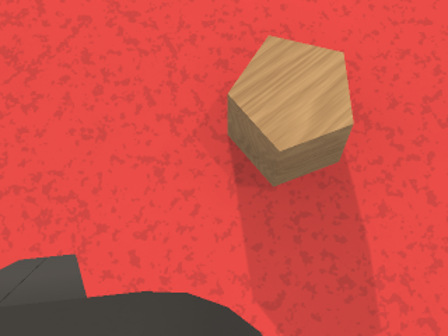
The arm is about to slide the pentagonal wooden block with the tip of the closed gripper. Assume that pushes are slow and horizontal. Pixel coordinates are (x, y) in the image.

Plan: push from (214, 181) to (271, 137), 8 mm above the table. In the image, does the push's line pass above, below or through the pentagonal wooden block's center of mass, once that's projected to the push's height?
Through it

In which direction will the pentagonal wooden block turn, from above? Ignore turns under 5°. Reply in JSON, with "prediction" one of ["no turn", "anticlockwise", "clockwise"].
{"prediction": "no turn"}
